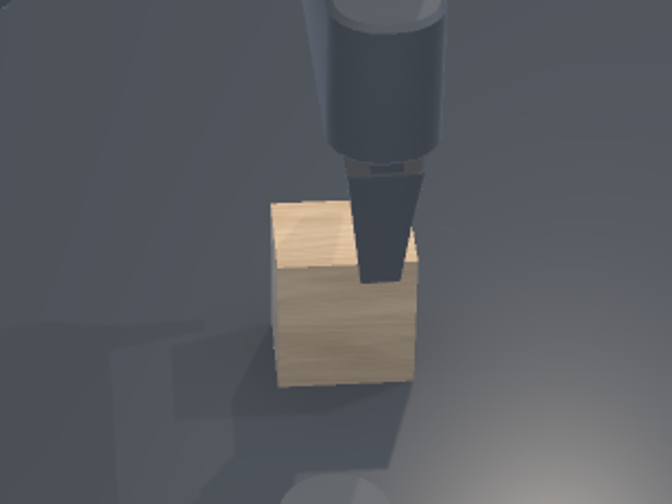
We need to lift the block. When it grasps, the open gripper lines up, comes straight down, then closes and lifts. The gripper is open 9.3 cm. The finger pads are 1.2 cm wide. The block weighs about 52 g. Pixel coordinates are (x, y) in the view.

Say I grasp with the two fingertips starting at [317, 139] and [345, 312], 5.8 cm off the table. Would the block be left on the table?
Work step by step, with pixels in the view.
Way in: clear.
Between the pads: nothing. They close 0.5 cm short of it.
Answer: Yes
